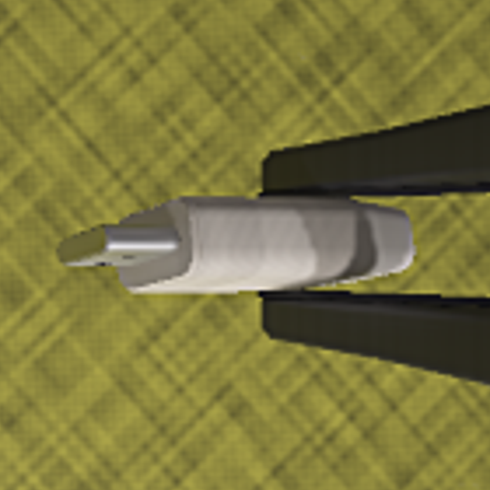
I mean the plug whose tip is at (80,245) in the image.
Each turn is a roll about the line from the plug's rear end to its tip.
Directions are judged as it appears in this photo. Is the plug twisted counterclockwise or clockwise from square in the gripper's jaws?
counterclockwise
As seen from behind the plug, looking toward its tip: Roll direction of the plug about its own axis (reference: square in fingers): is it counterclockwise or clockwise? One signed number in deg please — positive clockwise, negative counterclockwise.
11
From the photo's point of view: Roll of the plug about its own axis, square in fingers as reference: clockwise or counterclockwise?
counterclockwise
